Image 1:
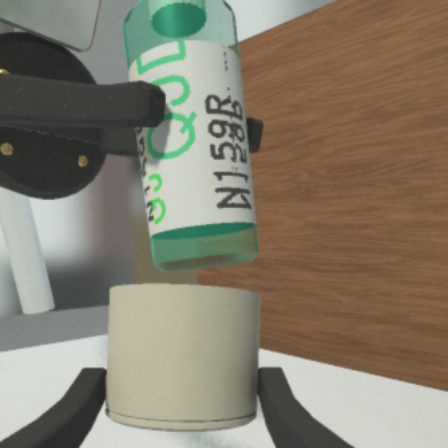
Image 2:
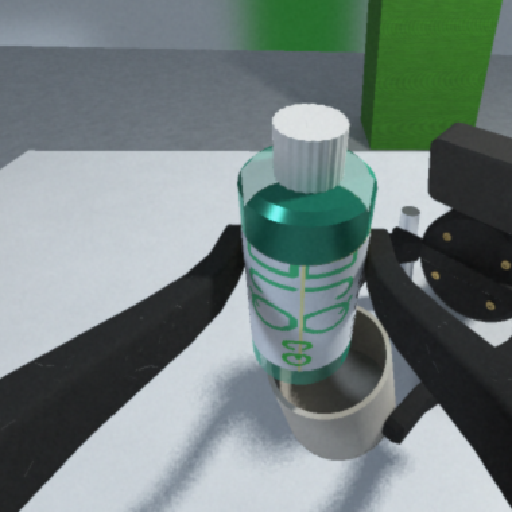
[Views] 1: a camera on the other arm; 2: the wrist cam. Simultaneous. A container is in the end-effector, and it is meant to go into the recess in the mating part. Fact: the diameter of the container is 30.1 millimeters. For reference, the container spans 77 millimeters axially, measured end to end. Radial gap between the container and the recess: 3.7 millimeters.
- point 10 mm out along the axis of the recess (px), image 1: (187, 257)

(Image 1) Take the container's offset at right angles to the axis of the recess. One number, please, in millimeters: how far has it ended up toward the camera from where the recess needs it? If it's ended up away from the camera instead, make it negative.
-4.7 mm

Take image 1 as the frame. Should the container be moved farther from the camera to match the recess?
No
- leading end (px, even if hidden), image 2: (301, 340)
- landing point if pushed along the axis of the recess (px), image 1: (206, 295)

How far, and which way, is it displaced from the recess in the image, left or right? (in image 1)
5.5 mm right

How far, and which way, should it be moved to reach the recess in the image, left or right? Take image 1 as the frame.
5.5 mm left
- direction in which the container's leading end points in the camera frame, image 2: [-0.07, 0.78, 0.62]
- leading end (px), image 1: (207, 266)
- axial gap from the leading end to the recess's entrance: 8.6 mm

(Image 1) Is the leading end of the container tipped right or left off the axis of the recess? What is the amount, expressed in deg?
8.9 degrees right
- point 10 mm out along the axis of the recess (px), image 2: (323, 336)
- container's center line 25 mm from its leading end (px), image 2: (303, 289)
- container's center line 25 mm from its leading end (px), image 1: (196, 176)
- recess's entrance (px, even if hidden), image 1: (186, 293)
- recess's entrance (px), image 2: (328, 353)

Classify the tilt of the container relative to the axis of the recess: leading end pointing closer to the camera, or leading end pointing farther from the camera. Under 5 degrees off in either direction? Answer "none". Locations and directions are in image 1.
farther

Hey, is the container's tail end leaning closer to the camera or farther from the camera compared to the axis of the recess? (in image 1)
closer
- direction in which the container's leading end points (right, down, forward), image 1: [0.11, 0.99, 0.13]
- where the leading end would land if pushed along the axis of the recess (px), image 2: (306, 354)

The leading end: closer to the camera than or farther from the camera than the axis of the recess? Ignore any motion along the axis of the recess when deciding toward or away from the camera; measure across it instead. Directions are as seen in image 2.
farther

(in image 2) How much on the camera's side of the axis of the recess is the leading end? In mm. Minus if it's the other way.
-2.2
